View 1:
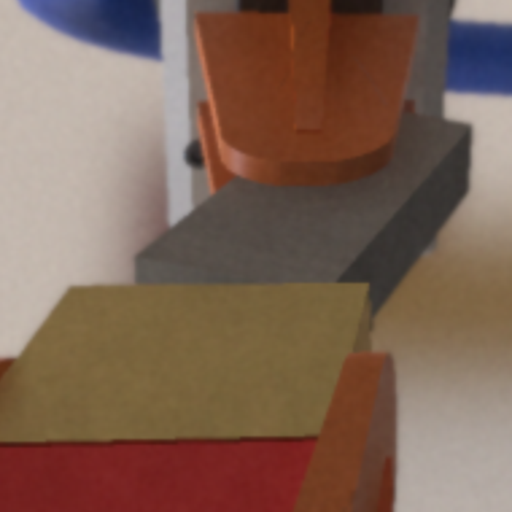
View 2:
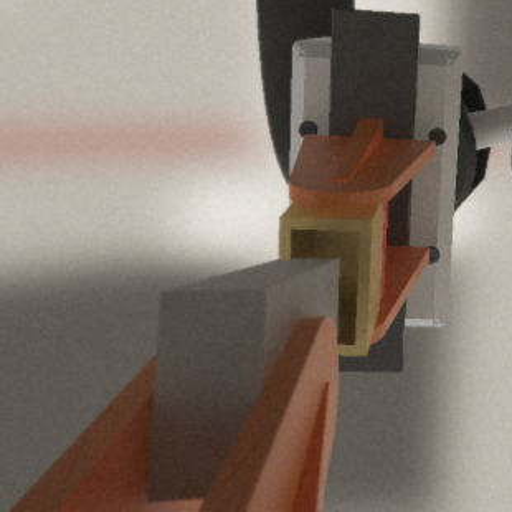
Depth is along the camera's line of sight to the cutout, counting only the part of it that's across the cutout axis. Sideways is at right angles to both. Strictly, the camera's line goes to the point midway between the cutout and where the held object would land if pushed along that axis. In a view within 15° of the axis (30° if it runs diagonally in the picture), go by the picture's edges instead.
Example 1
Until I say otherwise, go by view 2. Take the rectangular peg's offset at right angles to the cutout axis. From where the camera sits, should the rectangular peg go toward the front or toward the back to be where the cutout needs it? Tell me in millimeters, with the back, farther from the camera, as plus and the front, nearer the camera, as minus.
-2 mm
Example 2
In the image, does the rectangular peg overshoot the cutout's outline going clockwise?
No.
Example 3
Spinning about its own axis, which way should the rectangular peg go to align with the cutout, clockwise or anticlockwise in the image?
It should go clockwise.
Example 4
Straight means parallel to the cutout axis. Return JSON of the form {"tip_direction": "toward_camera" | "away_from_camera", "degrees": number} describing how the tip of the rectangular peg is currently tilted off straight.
{"tip_direction": "away_from_camera", "degrees": 14.9}
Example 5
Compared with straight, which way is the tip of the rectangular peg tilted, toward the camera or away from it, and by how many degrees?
Away from the camera, 14.9°
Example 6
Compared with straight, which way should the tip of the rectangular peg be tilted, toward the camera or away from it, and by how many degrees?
Toward the camera, 14.9°
